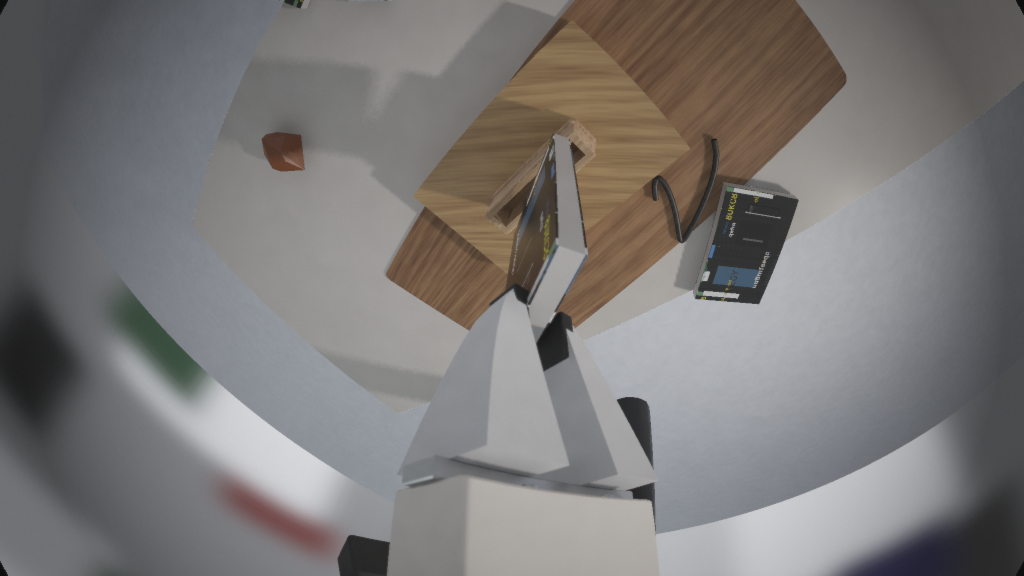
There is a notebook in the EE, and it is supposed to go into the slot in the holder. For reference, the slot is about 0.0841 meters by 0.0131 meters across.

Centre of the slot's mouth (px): (537, 186)
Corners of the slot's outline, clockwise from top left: (493, 216), (572, 141), (585, 154), (505, 227)
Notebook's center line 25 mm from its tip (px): (539, 205)
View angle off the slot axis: 22 degrees
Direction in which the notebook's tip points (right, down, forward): [0.09, -0.66, 0.75]
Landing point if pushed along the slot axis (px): (541, 183)
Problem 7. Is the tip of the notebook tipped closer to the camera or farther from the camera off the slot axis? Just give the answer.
Closer
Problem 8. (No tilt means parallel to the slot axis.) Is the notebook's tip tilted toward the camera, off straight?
Yes.
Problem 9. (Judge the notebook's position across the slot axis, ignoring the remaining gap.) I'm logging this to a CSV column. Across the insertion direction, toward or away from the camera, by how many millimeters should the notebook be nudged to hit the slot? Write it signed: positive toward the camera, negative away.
-3
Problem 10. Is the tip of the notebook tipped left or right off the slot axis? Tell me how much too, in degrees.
5 degrees left
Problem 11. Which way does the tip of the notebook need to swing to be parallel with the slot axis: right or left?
Right
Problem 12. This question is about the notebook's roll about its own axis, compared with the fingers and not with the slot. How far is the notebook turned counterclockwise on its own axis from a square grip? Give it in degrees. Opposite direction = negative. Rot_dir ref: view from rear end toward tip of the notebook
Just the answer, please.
+24
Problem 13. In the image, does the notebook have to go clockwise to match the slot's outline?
Yes.
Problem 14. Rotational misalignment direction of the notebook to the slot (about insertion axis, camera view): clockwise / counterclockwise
counterclockwise
